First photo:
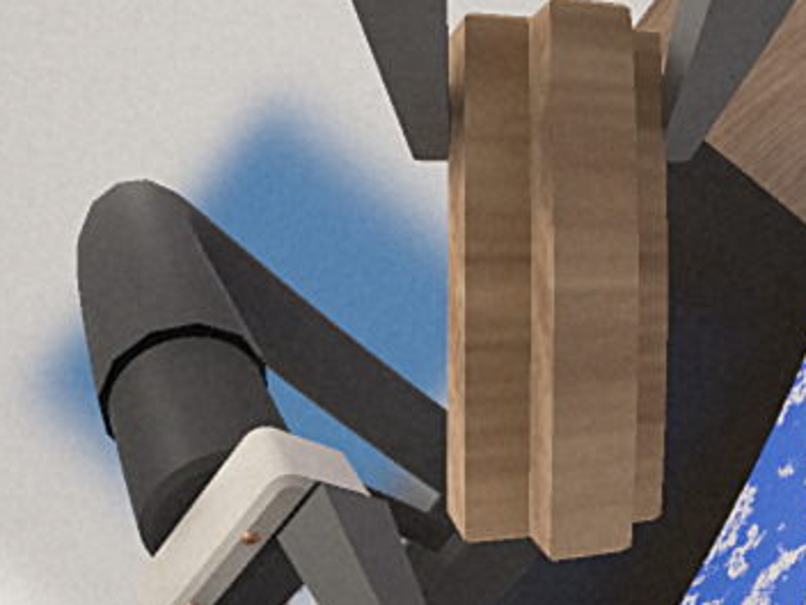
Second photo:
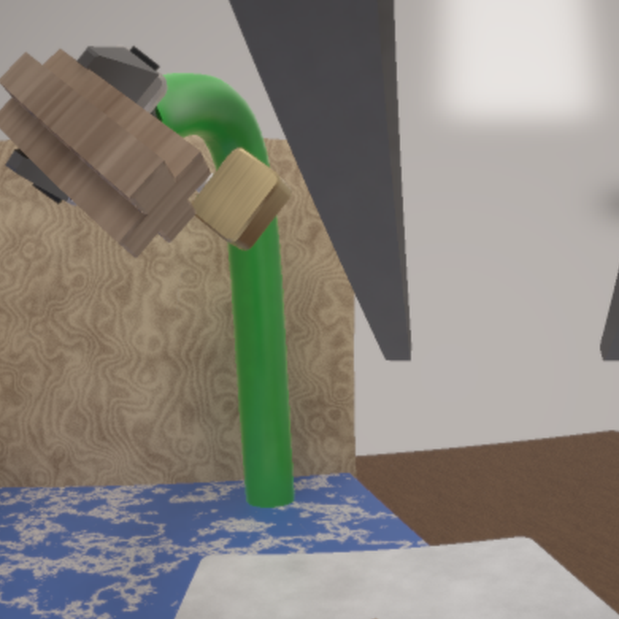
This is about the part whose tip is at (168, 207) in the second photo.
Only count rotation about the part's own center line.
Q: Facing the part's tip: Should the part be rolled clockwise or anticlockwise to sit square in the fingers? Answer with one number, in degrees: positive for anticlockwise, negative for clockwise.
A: 13
